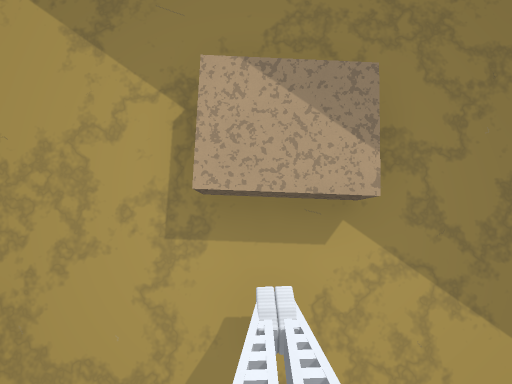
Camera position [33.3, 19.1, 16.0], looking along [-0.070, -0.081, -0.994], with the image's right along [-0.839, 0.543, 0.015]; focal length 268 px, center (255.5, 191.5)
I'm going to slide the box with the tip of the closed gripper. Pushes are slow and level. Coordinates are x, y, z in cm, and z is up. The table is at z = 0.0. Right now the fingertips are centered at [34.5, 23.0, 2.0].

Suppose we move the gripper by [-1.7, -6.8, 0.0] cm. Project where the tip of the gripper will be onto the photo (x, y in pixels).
[230, 169]

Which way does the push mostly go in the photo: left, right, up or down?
up

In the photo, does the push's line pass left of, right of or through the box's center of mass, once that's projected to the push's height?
Left of it

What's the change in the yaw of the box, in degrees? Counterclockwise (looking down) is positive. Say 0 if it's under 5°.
-17

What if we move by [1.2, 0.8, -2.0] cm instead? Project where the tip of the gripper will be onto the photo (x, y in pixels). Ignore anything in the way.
[261, 312]

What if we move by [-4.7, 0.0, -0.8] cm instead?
[344, 245]
